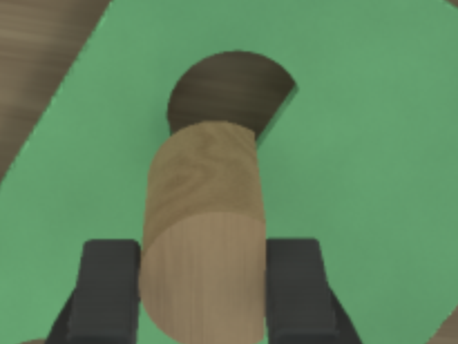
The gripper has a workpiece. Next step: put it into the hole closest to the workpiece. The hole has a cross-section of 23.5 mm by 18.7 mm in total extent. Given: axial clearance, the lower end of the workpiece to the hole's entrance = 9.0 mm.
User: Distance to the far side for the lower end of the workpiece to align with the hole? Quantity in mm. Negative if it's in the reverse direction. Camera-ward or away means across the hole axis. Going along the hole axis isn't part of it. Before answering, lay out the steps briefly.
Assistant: Leading end at (214, 183), hole at (235, 114)
Gap along the axis ≈ 9.0 mm
Pushed straight in, it lands at (211, 159)
Its miss has a component of 40.3 px to the far side
Scale that way ≈ 5.24 px/mm
Offset = 40.3 / 5.24 = 7.7 mm
Final answer: -7.7
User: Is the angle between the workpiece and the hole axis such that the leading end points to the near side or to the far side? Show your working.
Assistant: If it were straight, the workpiece would be seen about 28° from end-on
It's seen about 26° from end-on
Its back end leans 28 - 26 = 2° to the near side, so its leading end points to the far side
Final answer: Far side
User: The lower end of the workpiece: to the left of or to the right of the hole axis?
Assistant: Left
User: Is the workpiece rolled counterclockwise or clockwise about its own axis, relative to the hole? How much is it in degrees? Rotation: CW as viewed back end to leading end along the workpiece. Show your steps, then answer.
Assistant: Across its leading end, its midline runs from (161, 183) to (267, 182)
Matched to the hole, that would run from (169, 158) to (259, 208)
So it's rolled about 32° counterclockwise
Final answer: 32° counterclockwise
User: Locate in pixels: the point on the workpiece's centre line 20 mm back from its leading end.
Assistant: (217, 243)
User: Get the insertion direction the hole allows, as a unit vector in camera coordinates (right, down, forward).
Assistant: [-0.05, -0.38, 0.92]
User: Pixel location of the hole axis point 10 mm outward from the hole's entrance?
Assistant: (240, 139)
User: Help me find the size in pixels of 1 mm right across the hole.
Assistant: 5.9
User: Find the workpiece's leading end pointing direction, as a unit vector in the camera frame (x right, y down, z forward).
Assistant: [0.00, -0.36, 0.93]
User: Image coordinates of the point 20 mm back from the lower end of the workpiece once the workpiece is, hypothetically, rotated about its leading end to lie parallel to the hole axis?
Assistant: (223, 246)
